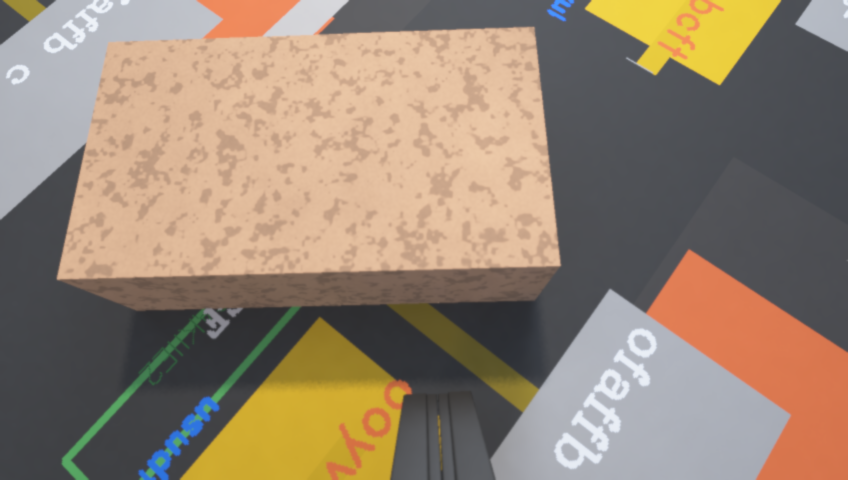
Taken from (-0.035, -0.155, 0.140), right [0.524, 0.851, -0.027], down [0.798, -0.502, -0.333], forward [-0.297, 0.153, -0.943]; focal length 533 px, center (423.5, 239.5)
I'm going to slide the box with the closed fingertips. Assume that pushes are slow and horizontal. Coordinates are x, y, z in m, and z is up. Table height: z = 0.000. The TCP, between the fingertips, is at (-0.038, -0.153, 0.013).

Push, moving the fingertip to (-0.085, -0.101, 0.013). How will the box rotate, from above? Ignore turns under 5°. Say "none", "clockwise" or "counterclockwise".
counterclockwise

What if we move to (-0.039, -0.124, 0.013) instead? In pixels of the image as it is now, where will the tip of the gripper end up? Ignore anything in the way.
(539, 337)
